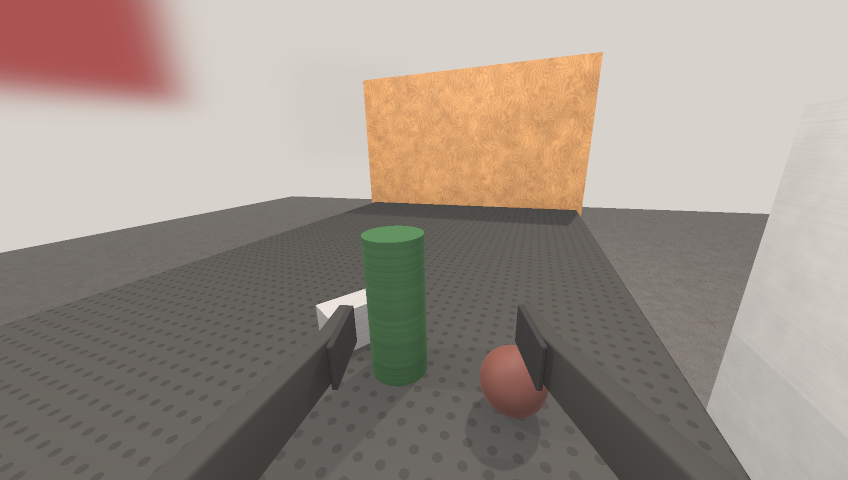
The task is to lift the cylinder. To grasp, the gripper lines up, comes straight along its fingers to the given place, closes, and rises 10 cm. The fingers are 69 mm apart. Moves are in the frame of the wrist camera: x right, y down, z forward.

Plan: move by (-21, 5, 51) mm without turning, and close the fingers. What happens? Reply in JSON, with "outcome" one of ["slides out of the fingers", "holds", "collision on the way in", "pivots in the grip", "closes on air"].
{"outcome": "holds"}
